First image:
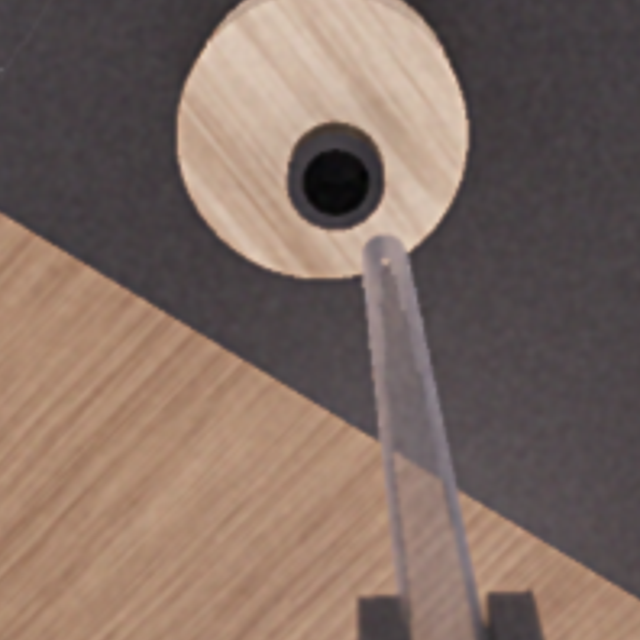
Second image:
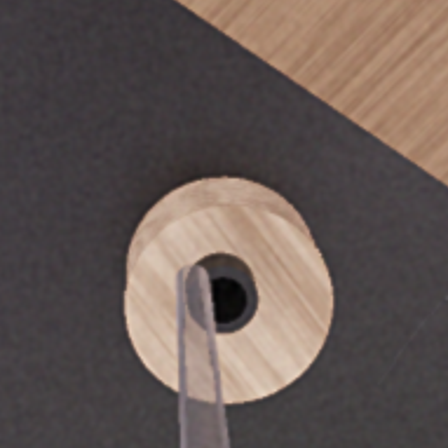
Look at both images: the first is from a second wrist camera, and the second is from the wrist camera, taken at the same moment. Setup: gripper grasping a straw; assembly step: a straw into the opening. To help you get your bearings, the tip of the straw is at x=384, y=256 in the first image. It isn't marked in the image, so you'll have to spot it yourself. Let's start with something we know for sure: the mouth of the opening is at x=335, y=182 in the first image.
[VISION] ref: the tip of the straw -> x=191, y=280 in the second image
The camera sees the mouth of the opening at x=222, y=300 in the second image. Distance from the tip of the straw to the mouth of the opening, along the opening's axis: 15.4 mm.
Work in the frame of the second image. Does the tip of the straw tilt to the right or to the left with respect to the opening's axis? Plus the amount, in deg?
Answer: Right, 1°
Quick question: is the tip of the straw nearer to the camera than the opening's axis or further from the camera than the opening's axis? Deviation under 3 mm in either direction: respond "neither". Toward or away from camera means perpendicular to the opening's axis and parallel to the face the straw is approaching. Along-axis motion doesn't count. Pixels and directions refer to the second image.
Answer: Nearer
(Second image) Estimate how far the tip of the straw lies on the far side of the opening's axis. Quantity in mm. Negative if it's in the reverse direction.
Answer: -11.4
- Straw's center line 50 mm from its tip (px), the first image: x=397, y=338
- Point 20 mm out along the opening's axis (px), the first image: x=335, y=206
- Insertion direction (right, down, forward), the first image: [-0.02, -0.29, 0.96]
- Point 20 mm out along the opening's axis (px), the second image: x=228, y=326
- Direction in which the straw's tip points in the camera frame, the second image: [0.00, -0.38, 0.93]
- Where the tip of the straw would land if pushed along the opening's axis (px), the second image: x=189, y=262
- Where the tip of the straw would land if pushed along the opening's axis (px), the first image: x=382, y=235
